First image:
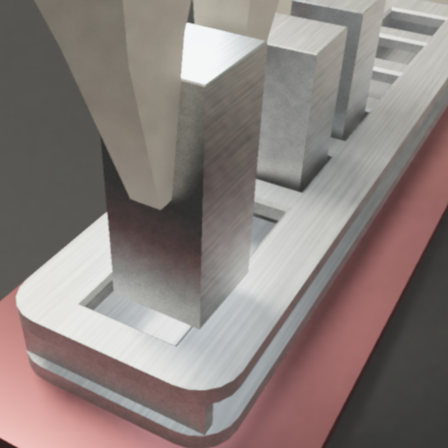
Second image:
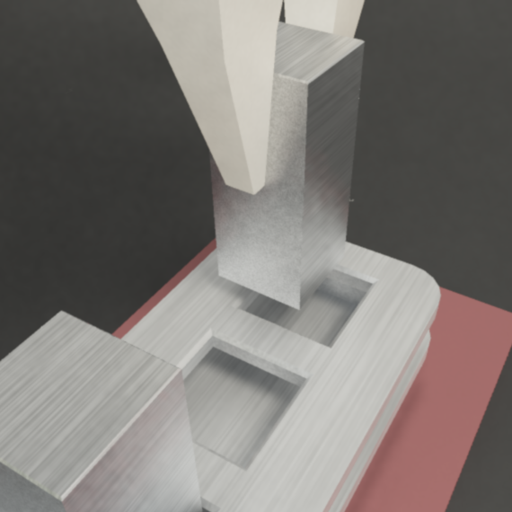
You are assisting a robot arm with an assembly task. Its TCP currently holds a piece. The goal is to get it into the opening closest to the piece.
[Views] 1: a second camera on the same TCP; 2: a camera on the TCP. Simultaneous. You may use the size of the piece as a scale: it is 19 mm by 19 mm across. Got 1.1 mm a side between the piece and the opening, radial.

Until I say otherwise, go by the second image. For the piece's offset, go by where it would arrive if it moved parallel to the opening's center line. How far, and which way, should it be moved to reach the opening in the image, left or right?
5 mm right

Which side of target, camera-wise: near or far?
Far.

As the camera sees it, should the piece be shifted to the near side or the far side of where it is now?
the near side
